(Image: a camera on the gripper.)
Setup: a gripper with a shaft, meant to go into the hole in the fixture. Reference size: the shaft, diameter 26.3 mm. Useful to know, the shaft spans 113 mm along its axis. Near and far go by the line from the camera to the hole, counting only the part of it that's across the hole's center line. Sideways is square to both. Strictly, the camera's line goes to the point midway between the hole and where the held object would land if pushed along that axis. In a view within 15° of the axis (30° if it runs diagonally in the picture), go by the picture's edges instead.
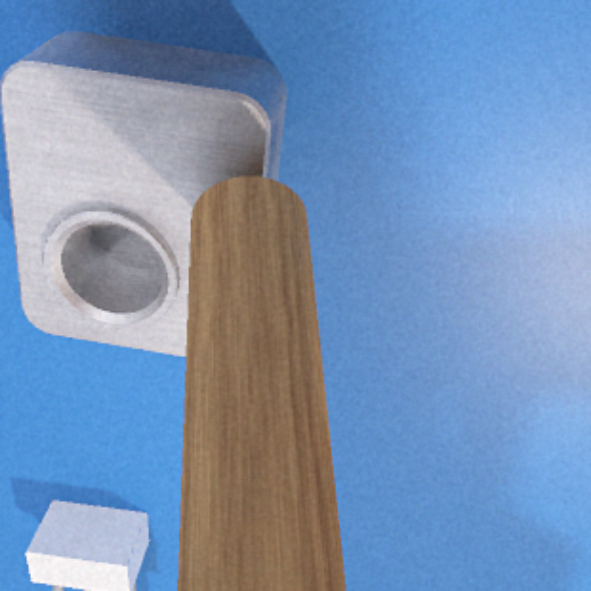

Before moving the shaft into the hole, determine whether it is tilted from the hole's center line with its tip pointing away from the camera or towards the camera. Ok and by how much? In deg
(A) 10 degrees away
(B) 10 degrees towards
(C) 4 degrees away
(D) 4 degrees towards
B

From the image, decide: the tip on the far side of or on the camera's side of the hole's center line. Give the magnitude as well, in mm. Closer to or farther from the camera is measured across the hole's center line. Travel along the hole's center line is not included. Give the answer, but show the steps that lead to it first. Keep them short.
Tip at [249, 220], hole at [109, 274]
Gap along the axis ≈ 6.2 mm
Pushed straight in, it lands at [253, 208]
Its miss has a component of 124.5 px towards the camera
Scale that way ≈ 3.46 px/mm
Offset = 124.5 / 3.46 = 36.0 mm
Answer: Camera's side, 36.0 mm
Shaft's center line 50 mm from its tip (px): [255, 408]
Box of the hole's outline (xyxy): [58, 227, 160, 317]
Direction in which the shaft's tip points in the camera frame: [-0.05, -0.76, 0.64]
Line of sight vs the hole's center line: 37 degrees
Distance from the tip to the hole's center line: 43.0 mm
